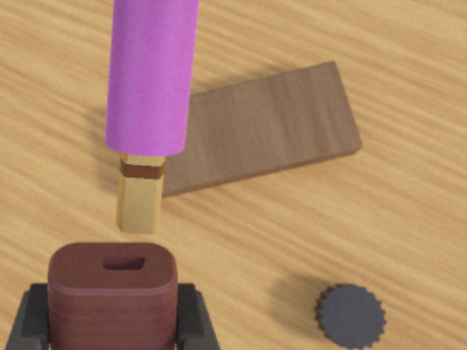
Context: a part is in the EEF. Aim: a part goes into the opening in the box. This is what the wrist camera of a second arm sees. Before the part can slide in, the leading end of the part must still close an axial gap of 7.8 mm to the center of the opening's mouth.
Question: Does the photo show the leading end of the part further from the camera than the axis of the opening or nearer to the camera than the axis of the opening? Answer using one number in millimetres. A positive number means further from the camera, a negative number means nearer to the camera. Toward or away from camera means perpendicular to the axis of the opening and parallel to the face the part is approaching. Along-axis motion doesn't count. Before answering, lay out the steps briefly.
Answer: Tip at (137, 229), opening at (123, 263)
Gap along the axis ≈ 7.8 mm
Pushed straight in, it lands at (136, 262)
Its miss has a component of 1.4 px further from the camera
Scale that way ≈ 2.86 px/mm
Offset = 1.4 / 2.86 = 0.5 mm
Final answer: 0.5

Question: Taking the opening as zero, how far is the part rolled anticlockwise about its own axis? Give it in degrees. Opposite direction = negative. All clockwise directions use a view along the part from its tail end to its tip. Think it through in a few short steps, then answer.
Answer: Across its tip, its midline runs from (116, 228) to (158, 231)
Matched to the opening, that would run from (115, 228) to (158, 230)
So it's rolled about 2° clockwise
Final answer: -2

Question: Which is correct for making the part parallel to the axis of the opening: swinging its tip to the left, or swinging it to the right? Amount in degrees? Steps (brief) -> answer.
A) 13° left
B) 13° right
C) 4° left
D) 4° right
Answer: Tip at (137, 229)
30 mm back along its center line: (148, 89)
If it were straight, that would be at (139, 91)
The difference has a component of 9.9 px to the right
At about 5.28 px/mm, that's 9.9 / 5.28 = 1.9 mm
Its tail end leans asin(1.9 / 30) = 4° that way, so its tip points to the left
Final answer: D

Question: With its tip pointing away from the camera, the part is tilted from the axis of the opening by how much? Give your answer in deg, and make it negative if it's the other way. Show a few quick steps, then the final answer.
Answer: Tip at (137, 229)
30 mm back along its center line: (148, 89)
If it were straight, that would be at (139, 91)
The difference has a component of 3.3 px further from the camera
At about 1.82 px/mm, that's 3.3 / 1.82 = 1.8 mm
Its tail end leans asin(1.8 / 30) = 3° that way, so its tip points nearer to the camera
Final answer: -3
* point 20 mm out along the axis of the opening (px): (123, 177)
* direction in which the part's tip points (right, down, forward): [-0.06, 0.96, 0.29]
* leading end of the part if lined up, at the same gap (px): (123, 230)
